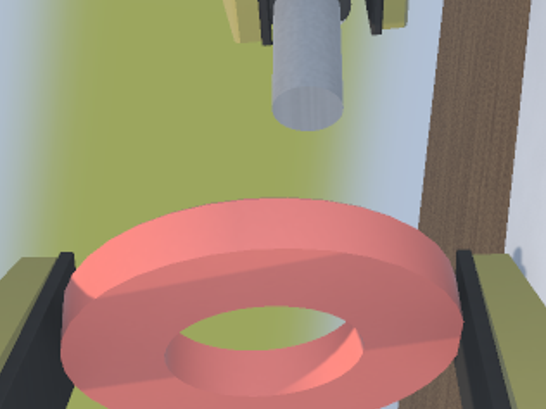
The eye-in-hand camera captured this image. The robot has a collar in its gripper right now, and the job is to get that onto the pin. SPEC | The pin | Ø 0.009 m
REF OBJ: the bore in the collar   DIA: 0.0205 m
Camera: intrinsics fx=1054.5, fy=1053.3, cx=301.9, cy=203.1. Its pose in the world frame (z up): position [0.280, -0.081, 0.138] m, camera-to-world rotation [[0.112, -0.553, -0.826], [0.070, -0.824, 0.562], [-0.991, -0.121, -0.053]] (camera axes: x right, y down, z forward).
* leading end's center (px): (261, 306)
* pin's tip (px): (307, 109)
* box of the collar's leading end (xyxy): [64, 195, 454, 388]
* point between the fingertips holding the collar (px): (266, 302)
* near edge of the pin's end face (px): (308, 86)
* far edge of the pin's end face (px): (307, 131)
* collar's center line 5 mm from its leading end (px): (264, 349)
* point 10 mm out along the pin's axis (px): (308, 173)
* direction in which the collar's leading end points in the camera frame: [-0.08, -0.82, 0.56]
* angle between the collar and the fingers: 31 degrees
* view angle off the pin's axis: 51 degrees
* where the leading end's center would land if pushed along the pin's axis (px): (266, 82)
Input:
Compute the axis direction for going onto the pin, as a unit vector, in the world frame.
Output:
[0.00, 1.00, 0.08]
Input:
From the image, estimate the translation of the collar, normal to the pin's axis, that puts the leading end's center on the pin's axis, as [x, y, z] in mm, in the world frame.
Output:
[-4.6, 0.4, -5.6]
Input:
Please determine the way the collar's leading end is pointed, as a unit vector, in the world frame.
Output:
[-0.02, 0.99, 0.15]
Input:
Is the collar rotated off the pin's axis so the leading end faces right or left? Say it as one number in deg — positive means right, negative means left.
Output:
-4
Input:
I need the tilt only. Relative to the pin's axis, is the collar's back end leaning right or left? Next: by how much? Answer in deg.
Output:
4 degrees right
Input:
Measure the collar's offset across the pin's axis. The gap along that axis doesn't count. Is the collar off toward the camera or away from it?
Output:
toward
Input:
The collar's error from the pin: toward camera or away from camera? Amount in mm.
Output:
Toward camera, 5 mm.
